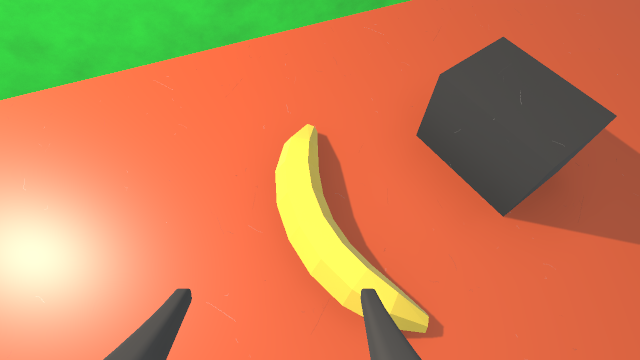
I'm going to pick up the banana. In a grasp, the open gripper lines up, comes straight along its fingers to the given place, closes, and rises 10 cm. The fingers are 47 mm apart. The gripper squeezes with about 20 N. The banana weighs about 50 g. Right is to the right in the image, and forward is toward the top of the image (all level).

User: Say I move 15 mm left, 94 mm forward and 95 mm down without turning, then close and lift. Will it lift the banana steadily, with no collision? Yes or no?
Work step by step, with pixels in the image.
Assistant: Open fingertips: (234, 177) and (310, 177)
Their height above the table: 1 mm
Way in: a finger hits the banana at (311, 204).
Answer: No

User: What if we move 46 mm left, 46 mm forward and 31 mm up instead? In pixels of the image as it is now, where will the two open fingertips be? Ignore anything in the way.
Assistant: (17, 91) and (194, 92)

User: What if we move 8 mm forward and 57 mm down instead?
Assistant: (232, 307) and (344, 307)
